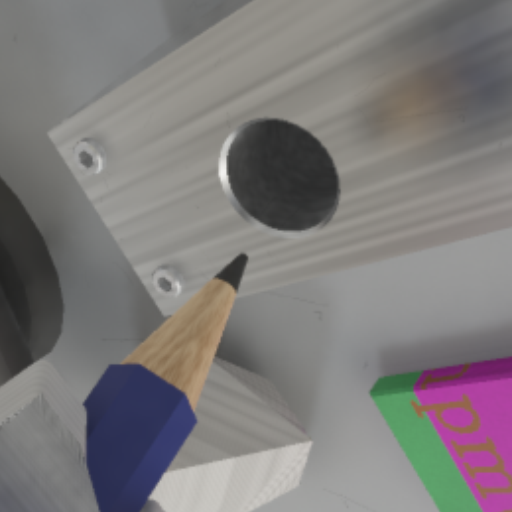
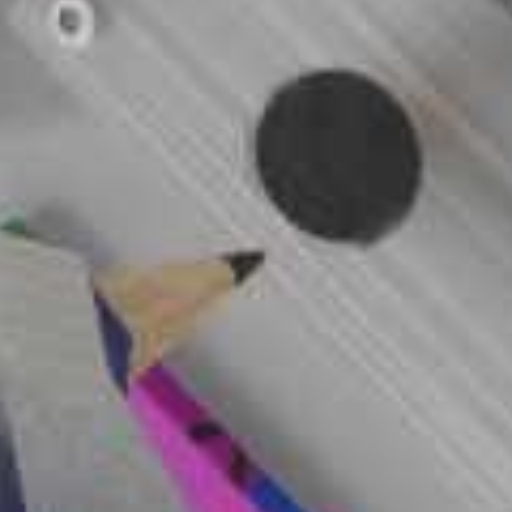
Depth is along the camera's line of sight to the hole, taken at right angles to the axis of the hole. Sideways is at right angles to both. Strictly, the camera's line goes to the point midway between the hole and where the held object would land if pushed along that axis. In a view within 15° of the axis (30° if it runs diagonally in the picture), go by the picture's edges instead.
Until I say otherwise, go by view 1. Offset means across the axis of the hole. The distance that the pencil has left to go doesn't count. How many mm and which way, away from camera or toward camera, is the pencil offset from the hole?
1.9 mm toward the camera.
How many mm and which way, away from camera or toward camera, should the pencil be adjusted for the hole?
1.9 mm away from the camera.
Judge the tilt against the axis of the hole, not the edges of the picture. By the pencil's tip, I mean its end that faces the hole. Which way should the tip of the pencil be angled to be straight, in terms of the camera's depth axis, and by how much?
Away from the camera, 13°
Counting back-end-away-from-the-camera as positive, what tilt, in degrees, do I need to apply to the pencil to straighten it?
-13 degrees
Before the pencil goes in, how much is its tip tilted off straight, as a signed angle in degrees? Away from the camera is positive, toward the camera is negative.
-13°
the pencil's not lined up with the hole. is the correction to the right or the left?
to the left
